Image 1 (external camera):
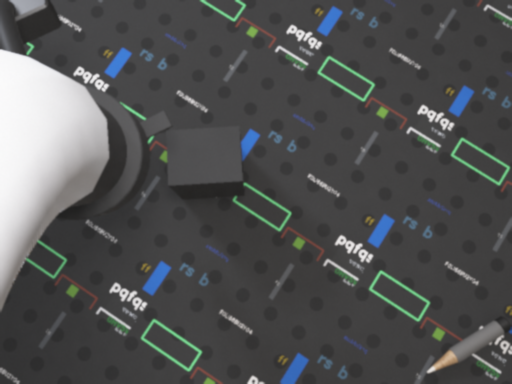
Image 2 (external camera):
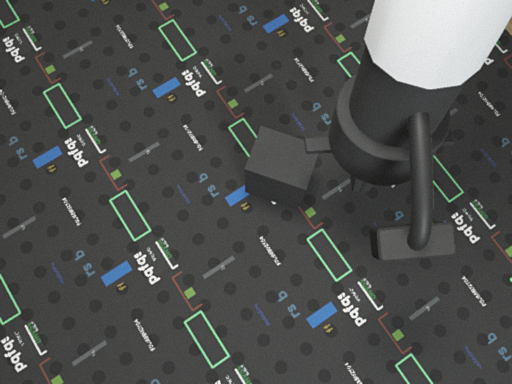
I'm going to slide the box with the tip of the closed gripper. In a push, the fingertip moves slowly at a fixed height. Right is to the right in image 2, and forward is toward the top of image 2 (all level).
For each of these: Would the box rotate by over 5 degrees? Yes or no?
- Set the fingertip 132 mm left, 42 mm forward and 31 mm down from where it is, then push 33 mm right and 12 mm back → No
